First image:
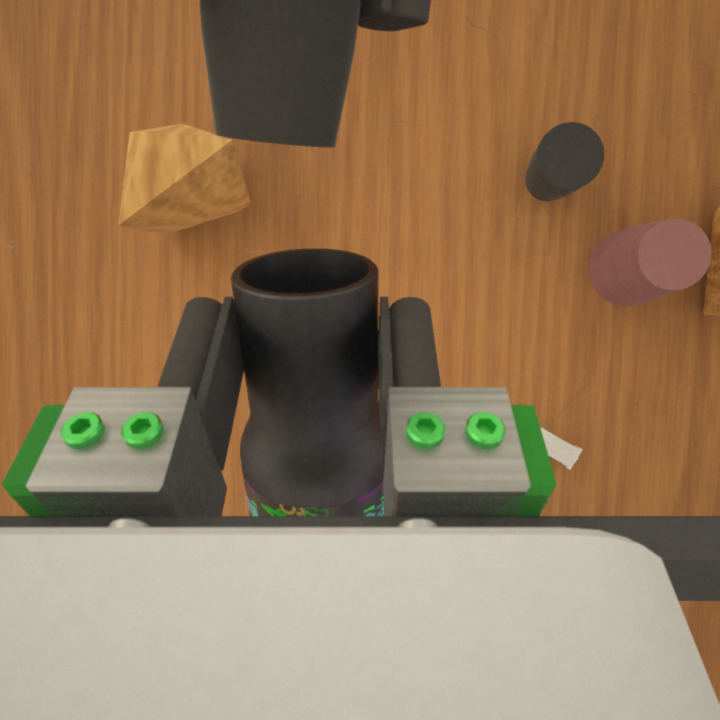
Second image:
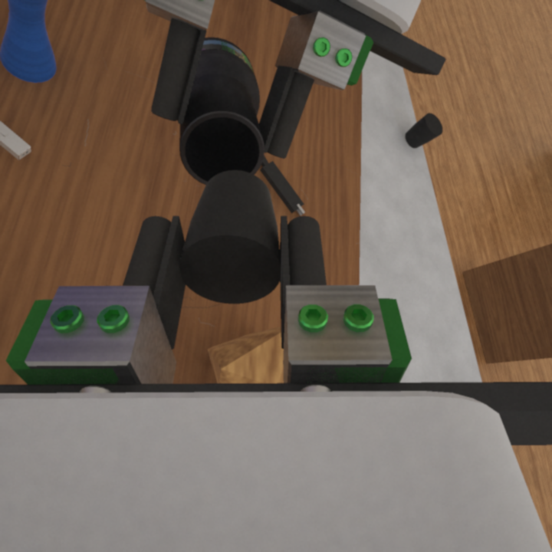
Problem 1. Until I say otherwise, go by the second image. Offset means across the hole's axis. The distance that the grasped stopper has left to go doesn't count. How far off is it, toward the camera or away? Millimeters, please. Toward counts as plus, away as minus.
-3 mm

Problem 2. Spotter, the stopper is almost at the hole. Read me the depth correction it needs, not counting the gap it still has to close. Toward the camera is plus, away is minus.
+3 mm

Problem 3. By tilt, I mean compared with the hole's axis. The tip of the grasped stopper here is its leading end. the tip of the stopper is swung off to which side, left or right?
right

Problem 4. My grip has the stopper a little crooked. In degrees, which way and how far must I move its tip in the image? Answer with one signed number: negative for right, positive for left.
8°

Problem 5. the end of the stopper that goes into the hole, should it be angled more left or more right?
left

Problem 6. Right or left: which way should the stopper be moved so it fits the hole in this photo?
left

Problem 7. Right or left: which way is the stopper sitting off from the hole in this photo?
right

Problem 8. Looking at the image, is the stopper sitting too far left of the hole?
No
